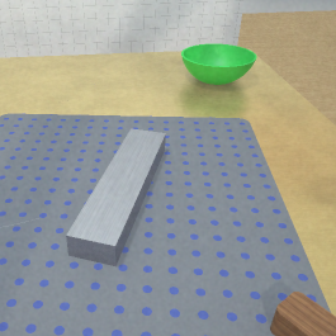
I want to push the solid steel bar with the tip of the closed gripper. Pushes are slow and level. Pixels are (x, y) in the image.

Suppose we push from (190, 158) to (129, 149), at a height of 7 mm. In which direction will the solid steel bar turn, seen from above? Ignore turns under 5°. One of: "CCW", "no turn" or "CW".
CCW
